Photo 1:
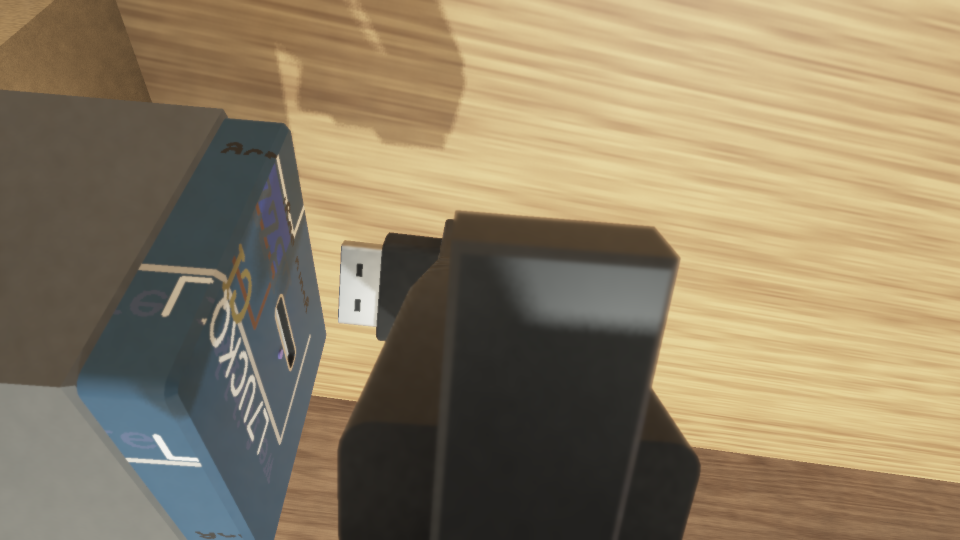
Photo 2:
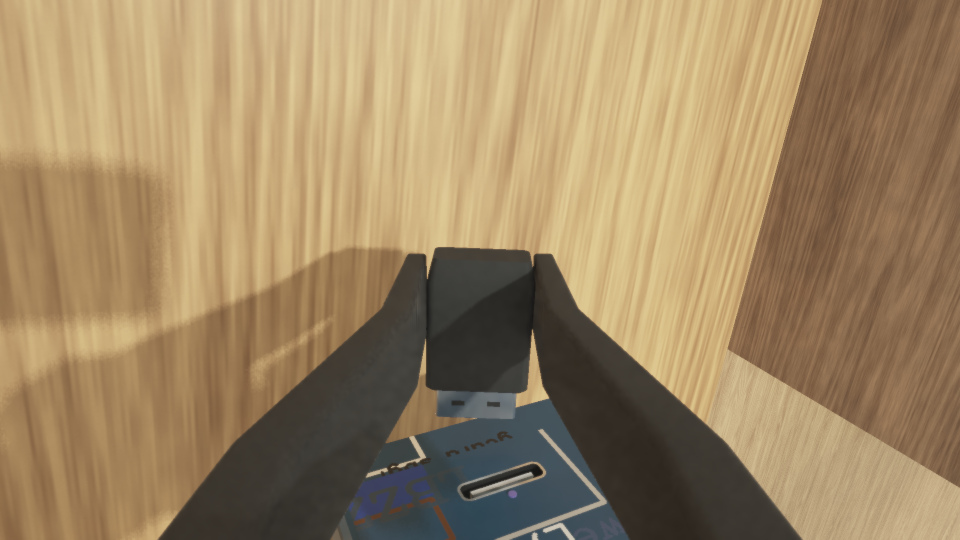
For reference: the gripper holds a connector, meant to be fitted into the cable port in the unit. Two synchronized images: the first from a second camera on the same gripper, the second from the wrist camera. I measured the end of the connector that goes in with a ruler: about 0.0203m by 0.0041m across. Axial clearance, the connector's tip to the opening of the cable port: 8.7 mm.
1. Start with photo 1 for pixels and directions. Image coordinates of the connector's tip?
[340, 282]

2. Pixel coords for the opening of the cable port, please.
[285, 334]

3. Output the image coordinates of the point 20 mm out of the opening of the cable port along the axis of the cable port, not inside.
[379, 341]

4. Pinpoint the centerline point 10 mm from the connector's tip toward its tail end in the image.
[383, 286]

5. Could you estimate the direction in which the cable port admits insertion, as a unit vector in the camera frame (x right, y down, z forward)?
[-1.00, -0.08, -0.03]

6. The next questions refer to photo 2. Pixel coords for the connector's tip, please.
[475, 413]

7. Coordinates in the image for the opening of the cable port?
[502, 480]

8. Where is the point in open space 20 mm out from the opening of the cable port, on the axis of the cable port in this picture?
[503, 410]

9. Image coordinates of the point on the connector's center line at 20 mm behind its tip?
[478, 344]

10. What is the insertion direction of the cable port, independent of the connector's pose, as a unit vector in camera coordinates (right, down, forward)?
[0.00, 0.93, 0.38]

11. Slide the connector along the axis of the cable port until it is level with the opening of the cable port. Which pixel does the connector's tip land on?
[475, 441]

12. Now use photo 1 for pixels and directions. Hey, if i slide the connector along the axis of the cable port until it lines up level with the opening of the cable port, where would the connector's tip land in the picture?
[303, 279]

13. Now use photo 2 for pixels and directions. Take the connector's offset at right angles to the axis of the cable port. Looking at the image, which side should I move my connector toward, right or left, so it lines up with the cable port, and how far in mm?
Right, 6.9 mm

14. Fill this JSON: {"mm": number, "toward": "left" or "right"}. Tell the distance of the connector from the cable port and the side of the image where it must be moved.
{"mm": 6.9, "toward": "right"}

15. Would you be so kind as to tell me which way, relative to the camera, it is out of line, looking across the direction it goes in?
Away from the camera

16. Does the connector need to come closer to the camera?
Yes.

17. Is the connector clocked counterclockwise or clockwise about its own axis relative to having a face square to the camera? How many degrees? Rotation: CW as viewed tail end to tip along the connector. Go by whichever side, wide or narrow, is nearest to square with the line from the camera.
1.1° counterclockwise

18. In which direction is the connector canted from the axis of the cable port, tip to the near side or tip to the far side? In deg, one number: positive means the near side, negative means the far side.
1.1

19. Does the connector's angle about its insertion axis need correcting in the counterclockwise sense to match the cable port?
Yes.

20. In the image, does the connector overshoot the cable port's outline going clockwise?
Yes.
